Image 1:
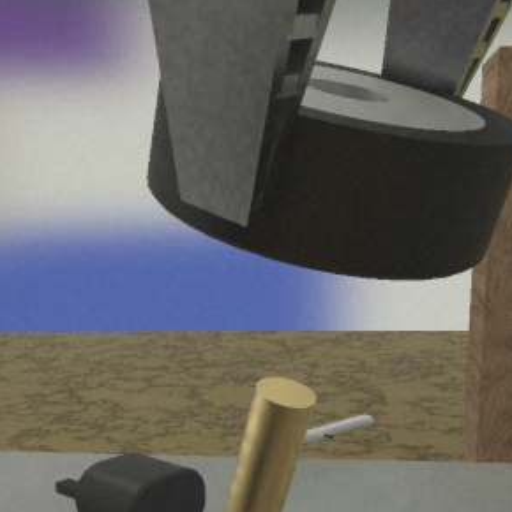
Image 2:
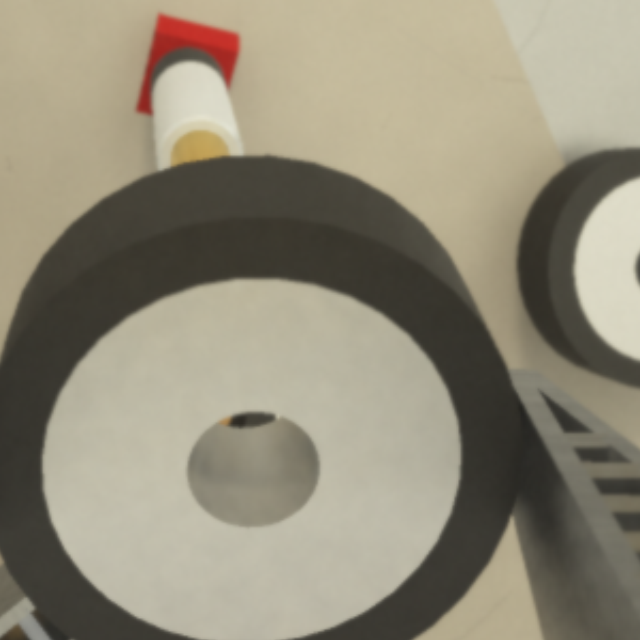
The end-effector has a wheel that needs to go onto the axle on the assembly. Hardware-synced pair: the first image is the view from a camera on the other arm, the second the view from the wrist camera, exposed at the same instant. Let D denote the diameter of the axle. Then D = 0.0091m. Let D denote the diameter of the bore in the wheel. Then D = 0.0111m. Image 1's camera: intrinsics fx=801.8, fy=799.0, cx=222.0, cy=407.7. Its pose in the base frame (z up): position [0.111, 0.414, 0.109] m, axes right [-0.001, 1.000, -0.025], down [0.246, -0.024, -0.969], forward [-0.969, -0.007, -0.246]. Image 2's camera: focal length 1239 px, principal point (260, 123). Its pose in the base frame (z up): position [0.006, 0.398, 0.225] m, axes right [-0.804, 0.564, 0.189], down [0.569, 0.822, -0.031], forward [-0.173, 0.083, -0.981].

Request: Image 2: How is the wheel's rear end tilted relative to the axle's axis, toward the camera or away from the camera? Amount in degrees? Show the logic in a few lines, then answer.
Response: If it were straight, the wheel would be seen about 30° from end-on
It's seen about 29° from end-on
Its rear end leans 30 - 29 = 1° toward the camera, so its leading end points away from the camera
=> Toward, 1 deg

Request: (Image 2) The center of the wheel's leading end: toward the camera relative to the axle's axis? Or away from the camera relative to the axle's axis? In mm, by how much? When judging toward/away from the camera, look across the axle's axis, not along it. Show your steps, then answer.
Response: Image 2: leading end at (245, 377), axle at (222, 289)
Image 1: leading end at (315, 212), axle at (286, 392)
Let g be the gap along the axis, d the offset away from image 2's camera, and s the offset to the right in image 2
s ≈ 0.7 mm
In image 2 it looks 8.6 mm out along the axis: 0.43 g + 0.9 d - 0.01 s = 8.6
In image 1 it looks 24.2 mm out along the axis: 0.9 g - 0.11 d + 0.43 s = 24.2
Solving: g = 26.2 mm, d = -3.0 mm
=> Toward, 3.0 mm

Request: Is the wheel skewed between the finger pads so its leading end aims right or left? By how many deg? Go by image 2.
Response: Left, 3 deg

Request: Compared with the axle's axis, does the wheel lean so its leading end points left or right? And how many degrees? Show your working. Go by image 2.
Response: Leading end at (245, 377)
10 mm back along its center line: (250, 433)
If it were straight, that would be at (255, 433)
The difference has a component of 5.3 px left
At about 11.43 px/mm, that's 5.3 / 11.43 = 0.5 mm
Its rear end leans asin(0.5 / 10) = 3° that way, so its leading end points right
=> Right, 3 deg
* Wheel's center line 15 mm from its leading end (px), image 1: (343, 95)
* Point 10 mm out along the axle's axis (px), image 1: (303, 331)
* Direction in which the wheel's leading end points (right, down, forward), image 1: [-0.18, 0.84, 0.51]
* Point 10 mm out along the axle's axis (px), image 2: (229, 328)
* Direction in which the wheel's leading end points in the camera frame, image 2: [-0.06, -0.30, 0.95]
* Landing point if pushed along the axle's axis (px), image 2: (224, 263)
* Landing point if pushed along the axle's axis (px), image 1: (269, 382)

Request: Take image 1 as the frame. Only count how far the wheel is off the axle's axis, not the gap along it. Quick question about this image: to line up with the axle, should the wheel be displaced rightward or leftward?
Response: It should be displaced rightward.
